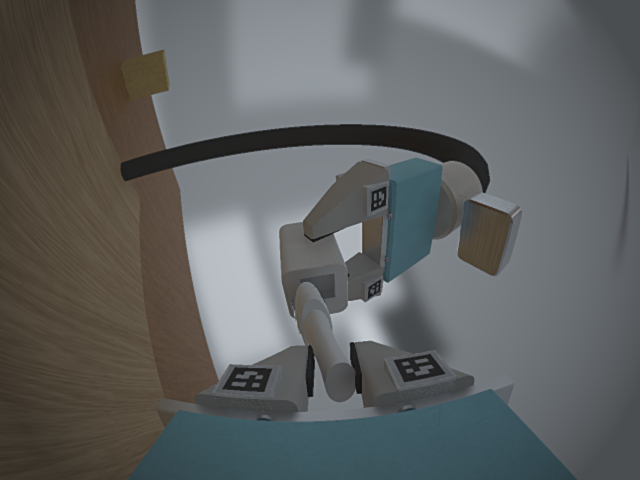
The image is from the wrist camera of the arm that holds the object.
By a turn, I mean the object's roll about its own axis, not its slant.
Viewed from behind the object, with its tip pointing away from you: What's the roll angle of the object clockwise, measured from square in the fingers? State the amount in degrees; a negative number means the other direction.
-3
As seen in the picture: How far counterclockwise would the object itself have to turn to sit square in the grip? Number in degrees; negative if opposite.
-3
